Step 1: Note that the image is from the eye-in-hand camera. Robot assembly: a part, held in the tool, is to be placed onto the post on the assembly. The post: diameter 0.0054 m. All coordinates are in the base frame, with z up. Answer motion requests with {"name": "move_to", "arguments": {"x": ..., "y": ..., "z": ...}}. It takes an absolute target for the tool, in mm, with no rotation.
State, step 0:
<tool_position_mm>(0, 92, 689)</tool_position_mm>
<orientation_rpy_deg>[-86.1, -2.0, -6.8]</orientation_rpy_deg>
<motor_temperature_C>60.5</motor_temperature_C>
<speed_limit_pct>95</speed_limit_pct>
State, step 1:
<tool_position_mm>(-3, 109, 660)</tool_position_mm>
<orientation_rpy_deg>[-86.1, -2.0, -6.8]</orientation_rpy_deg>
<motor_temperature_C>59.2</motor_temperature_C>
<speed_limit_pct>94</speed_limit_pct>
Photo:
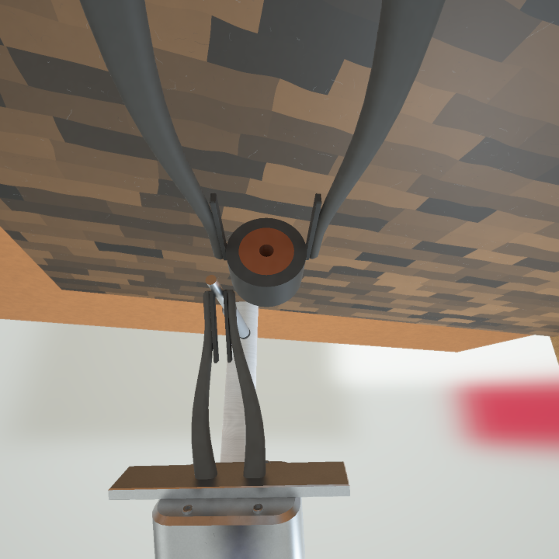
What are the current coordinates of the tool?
(-3, 109, 660)
